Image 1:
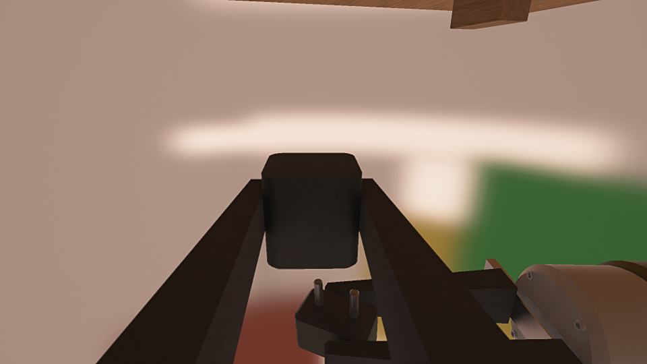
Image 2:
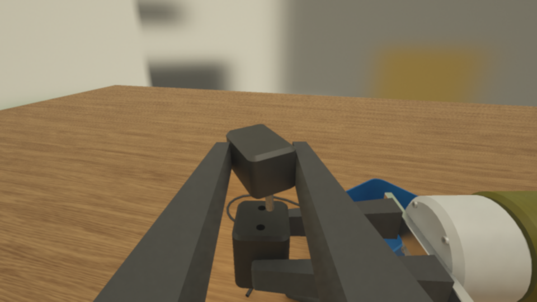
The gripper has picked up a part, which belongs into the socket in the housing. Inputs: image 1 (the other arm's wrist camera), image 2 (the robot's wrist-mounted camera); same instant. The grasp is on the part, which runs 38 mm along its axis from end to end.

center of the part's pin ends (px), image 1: (335, 286)
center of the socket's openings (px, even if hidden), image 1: (313, 248)
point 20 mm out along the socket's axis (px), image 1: (313, 283)
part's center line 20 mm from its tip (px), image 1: (336, 316)
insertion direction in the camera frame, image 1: [0.00, -0.94, -0.35]
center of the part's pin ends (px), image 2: (262, 199)
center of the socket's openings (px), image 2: (261, 217)
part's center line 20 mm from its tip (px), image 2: (260, 169)
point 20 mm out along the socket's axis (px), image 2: (261, 190)
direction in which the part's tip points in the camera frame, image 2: [0.06, 0.90, 0.44]
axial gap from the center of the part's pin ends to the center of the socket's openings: 21 mm
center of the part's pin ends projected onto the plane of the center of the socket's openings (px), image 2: (262, 228)
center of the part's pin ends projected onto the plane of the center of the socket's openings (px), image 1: (336, 249)
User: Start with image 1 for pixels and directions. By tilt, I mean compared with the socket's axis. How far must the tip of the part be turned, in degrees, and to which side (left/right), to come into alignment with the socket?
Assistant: 2 degrees, right
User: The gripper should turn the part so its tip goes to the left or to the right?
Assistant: So the tip goes to the right.
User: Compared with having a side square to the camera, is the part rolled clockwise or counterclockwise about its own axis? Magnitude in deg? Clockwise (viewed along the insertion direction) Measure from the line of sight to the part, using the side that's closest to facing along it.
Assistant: 24° counterclockwise
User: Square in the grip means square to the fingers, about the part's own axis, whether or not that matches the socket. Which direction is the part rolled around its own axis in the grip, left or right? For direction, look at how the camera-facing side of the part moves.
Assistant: left
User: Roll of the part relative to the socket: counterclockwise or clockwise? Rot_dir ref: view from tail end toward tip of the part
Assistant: counterclockwise
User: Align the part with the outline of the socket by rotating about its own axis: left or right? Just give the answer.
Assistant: right
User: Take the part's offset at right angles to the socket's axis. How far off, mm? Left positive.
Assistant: -11 mm
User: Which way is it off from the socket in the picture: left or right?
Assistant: Right
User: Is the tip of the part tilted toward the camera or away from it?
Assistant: toward
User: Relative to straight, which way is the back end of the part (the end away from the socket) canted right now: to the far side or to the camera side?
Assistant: Far side
